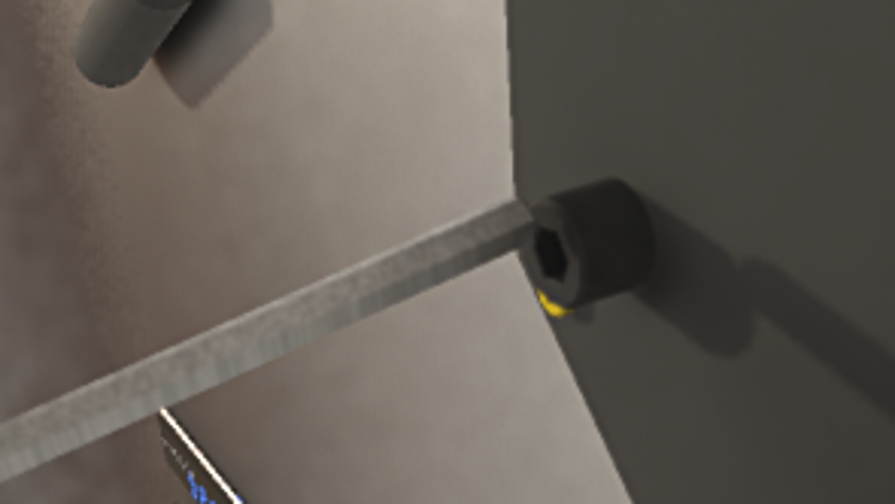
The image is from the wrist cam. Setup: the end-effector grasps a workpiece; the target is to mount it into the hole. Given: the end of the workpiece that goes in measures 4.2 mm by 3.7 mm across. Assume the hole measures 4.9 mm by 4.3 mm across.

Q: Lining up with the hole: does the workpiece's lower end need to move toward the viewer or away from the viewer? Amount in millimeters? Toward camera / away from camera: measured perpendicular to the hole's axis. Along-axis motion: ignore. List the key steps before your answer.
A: Leading end at [524, 217], hole at [550, 255]
Gap along the axis ≈ 2.0 mm
Pushed straight in, it lands at [547, 210]
Its miss has a component of 9.6 px toward the viewer
Scale that way ≈ 6.42 px/mm
Offset = 9.6 / 6.42 = 1.5 mm
=> 1.5 mm away
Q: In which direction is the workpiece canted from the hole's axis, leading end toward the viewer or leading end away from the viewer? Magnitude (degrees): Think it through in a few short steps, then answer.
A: If it were straight, the workpiece would be seen about 63° from end-on
It's seen about 67° from end-on
Its tail end leans 67 - 63 = 4° away from the viewer, so its leading end points toward the viewer
=> 4° toward
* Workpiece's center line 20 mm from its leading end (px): [288, 323]
